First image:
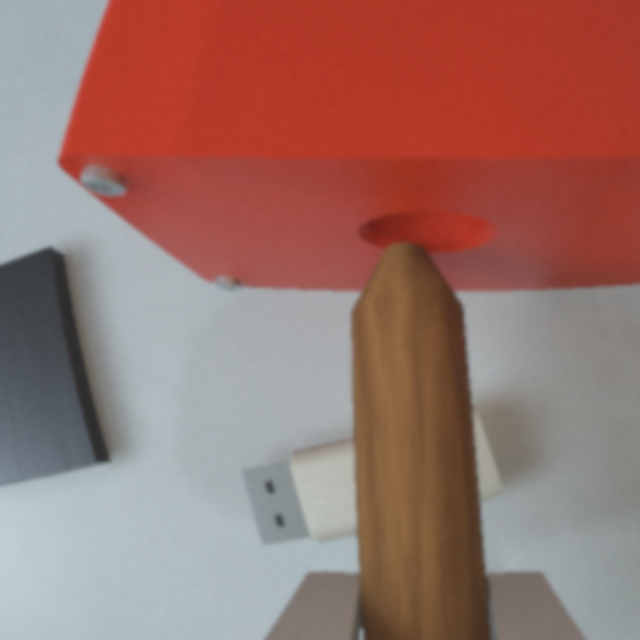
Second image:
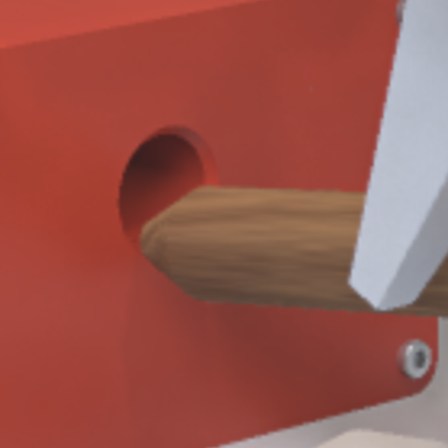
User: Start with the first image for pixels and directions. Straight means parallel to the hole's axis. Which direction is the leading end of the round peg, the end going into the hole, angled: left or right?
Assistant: left

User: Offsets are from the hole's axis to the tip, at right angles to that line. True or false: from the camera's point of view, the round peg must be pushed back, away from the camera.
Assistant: False

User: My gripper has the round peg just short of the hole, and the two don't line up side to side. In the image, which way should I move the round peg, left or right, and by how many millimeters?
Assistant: Right, 3.1 mm

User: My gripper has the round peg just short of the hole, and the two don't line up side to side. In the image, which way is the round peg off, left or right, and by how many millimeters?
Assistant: Left, 3.1 mm

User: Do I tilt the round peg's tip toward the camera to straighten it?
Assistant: Yes.
